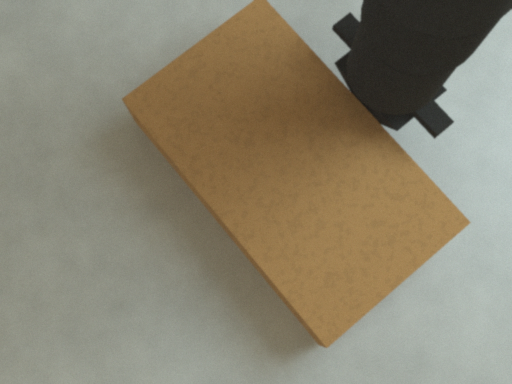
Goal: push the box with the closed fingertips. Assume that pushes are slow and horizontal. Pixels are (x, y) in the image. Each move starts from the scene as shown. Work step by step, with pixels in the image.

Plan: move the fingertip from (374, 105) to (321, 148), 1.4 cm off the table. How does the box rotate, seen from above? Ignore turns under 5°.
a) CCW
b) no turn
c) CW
Center of mass: (289, 168)
Looking along the push, its line passes 0.1 cm left of the center of mass.
That leaves almost no lever to turn it.
Answer: b

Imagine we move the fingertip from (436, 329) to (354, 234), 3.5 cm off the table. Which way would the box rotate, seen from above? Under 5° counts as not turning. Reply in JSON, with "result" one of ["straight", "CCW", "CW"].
Center of mass: (289, 168)
The line of the push goes through the center of mass.
That leaves almost no lever to turn it.
Answer: {"result": "straight"}

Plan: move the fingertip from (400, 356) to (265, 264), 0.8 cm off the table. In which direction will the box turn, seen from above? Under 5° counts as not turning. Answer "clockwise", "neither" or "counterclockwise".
Center of mass: (289, 168)
Looking along the push, its line passes 5.9 cm left of the center of mass.
Pushing on the left turns it clockwise.
Answer: clockwise
